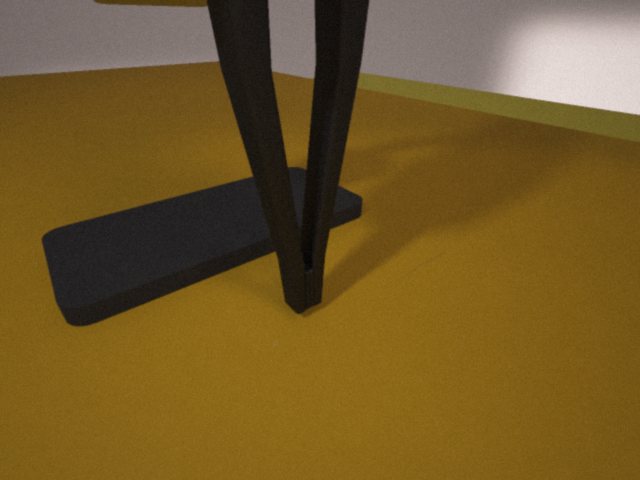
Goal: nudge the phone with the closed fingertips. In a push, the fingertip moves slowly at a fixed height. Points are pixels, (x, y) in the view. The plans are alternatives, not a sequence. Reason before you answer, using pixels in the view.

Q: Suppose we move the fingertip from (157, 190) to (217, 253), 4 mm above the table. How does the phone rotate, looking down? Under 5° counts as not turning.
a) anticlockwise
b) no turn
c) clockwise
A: Center of mass: (218, 222)
Looking along the push, its line passes 13 mm right of the center of mass.
Pushing on the right turns it counterclockwise.
Answer: a

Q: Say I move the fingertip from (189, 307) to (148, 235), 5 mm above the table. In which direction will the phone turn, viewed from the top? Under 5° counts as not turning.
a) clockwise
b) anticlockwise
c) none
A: Center of mass: (218, 222)
Looking along the push, its line passes 35 mm left of the center of mass.
Pushing on the left turns it clockwise.
Answer: a

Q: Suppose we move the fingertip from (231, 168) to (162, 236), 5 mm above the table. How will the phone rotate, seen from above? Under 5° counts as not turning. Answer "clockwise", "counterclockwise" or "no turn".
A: Center of mass: (218, 222)
Looking along the push, its line passes 24 mm right of the center of mass.
Pushing on the right turns it counterclockwise.
Answer: counterclockwise

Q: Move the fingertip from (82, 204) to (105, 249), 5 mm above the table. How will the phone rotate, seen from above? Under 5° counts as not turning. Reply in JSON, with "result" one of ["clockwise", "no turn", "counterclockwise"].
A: Center of mass: (218, 222)
Looking along the push, its line passes 56 mm right of the center of mass.
Pushing on the right turns it counterclockwise.
Answer: {"result": "counterclockwise"}

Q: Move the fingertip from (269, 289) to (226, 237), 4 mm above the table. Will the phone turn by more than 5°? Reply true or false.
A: Center of mass: (218, 222)
Looking along the push, its line passes 2 mm left of the center of mass.
That leaves almost no lever to turn it.
Answer: false

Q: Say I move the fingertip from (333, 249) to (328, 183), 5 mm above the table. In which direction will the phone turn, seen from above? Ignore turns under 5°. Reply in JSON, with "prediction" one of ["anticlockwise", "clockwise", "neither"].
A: Center of mass: (218, 222)
Looking along the push, its line passes 62 mm right of the center of mass.
Pushing on the right turns it counterclockwise.
Answer: {"prediction": "anticlockwise"}
